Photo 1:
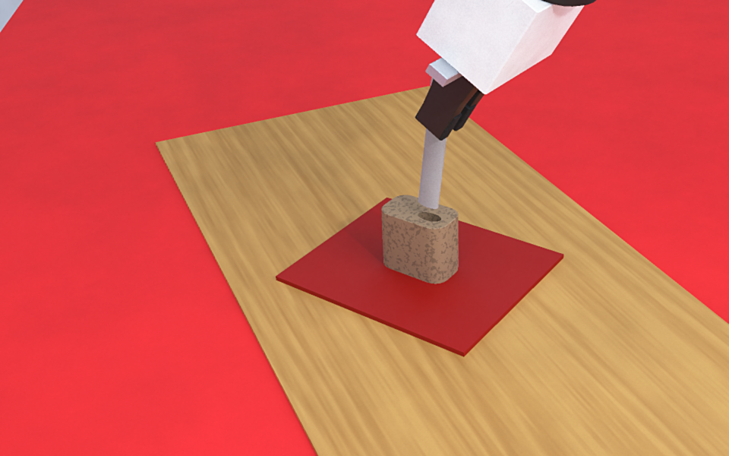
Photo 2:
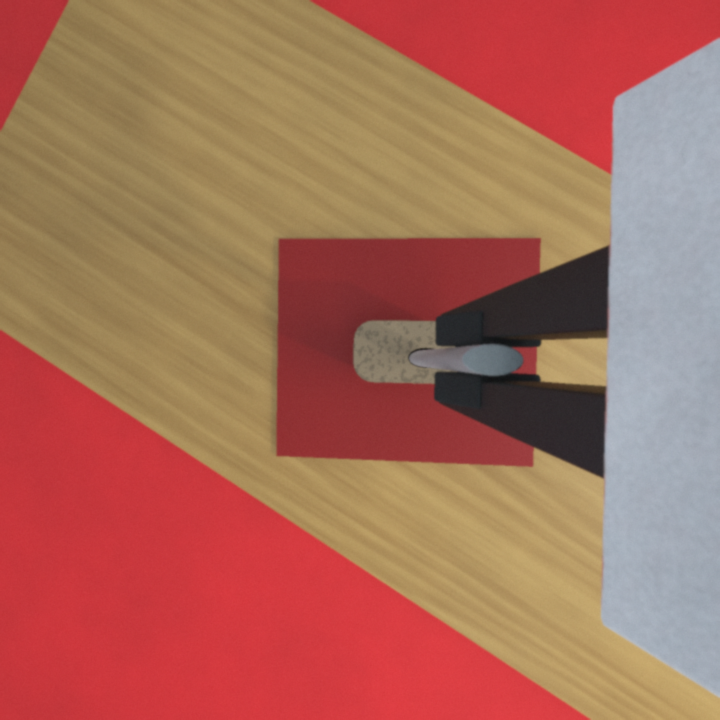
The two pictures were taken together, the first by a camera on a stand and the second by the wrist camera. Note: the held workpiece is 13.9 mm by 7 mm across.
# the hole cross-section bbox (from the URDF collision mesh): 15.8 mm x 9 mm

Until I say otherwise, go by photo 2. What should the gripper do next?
Tilt the held workpiece's back end 6° to the left, pivoting on its tip. Shift the held workpiece 1 mm to the right. Then guide it straight in.
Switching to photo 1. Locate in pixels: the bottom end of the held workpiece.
(428, 204)
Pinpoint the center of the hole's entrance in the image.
(429, 216)
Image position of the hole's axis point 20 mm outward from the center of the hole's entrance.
(429, 187)
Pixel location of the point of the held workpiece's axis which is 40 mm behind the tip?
(434, 146)
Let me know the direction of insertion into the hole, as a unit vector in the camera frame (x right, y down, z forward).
[0.05, 0.86, 0.51]
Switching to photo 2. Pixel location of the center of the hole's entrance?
(426, 357)
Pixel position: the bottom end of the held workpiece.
(425, 358)
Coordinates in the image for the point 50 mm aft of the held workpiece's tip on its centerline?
(456, 359)
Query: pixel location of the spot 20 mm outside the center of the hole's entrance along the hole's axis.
(429, 359)
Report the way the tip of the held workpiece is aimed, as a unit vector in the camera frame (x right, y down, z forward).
[-0.03, -0.01, 1.00]
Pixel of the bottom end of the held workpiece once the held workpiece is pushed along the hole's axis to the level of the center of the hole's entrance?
(424, 357)
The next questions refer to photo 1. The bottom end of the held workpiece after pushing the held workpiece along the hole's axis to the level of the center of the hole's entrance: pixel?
(428, 216)
